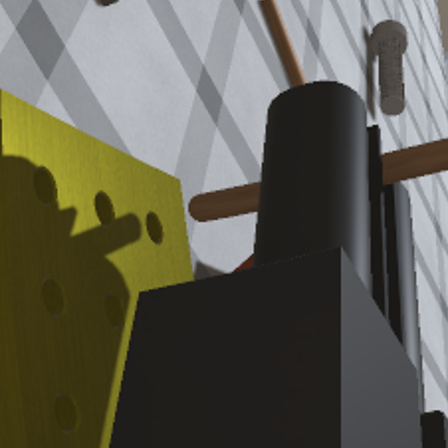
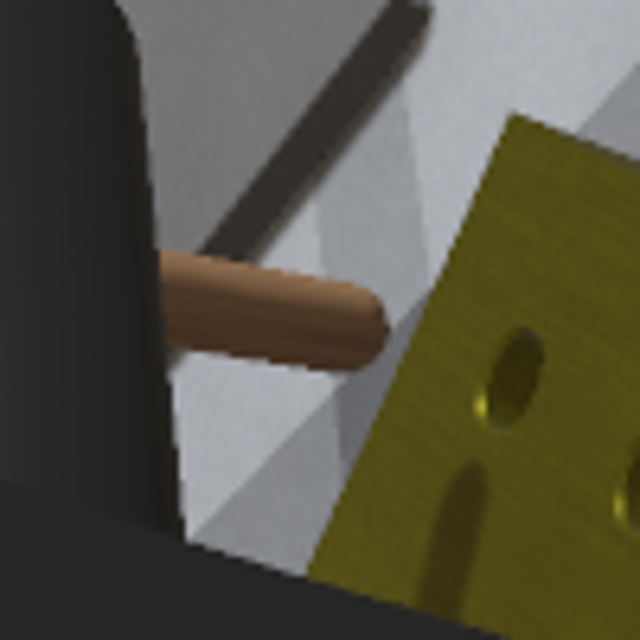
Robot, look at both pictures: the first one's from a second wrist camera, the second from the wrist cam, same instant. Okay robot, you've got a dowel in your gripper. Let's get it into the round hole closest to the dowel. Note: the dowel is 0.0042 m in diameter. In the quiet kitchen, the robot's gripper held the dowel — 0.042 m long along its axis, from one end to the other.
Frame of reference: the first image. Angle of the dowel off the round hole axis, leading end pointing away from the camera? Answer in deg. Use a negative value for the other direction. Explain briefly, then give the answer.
If it were straight, the dowel would be seen about 66° from end-on
It's seen about 57° from end-on
Its tail end leans 66 - 57 = 9° toward the camera, so its leading end points away from the camera
Answer: 9
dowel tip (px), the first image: (190, 210)
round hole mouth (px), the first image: (154, 228)
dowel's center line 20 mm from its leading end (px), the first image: (312, 185)
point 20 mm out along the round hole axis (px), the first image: (279, 197)
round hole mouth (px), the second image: (508, 380)
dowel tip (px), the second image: (381, 334)
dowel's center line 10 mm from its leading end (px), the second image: (185, 301)
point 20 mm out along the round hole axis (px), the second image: (125, 245)
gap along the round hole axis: 6.3 mm
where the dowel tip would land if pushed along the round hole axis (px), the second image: (495, 373)
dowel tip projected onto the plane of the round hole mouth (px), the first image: (153, 219)
